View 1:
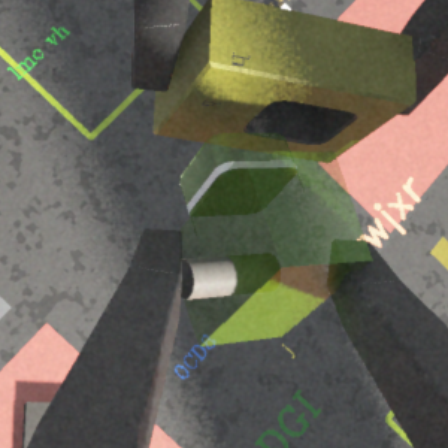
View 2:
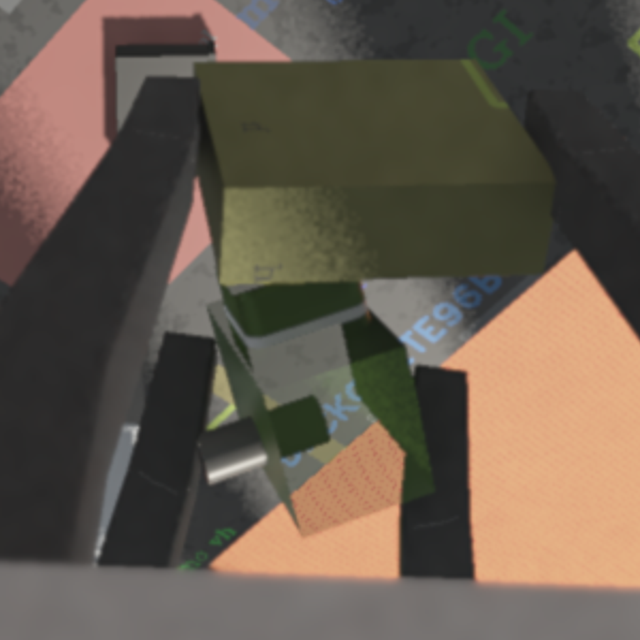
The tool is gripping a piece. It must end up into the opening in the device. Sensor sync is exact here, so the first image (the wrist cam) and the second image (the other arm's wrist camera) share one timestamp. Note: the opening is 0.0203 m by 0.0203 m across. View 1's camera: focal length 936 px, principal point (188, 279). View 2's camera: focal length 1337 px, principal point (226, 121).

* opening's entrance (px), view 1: (299, 124)
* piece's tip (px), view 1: (230, 157)
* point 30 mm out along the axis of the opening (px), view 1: (296, 250)
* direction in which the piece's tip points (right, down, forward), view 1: [-0.27, -0.89, 0.36]
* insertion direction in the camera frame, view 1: [0.04, -0.97, 0.23]
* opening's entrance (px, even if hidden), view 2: (387, 209)
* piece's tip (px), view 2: (282, 258)
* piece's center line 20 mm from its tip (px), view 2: (309, 370)
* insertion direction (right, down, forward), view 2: [0.05, -0.89, -0.46]
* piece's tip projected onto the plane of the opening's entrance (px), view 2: (286, 204)
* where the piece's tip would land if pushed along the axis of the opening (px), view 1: (232, 116)

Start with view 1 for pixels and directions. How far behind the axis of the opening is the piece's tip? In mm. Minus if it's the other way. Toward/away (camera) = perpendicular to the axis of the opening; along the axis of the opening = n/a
-4.0

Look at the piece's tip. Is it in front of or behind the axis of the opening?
in front

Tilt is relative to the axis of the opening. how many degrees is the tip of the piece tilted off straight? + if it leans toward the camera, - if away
-8°

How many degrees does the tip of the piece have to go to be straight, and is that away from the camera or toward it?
8°, toward the camera

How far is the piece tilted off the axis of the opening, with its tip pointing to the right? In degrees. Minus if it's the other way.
-19

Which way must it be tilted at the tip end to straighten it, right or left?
right

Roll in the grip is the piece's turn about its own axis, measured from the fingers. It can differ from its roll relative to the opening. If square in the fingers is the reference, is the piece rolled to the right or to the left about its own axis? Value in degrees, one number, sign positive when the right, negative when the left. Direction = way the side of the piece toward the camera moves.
22

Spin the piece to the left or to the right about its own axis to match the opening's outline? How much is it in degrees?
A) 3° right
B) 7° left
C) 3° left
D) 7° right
B

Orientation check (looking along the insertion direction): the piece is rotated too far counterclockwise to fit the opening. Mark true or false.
False

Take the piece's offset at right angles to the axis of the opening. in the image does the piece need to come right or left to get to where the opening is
right

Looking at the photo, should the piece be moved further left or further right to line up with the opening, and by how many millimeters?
Further right, 15.2 mm
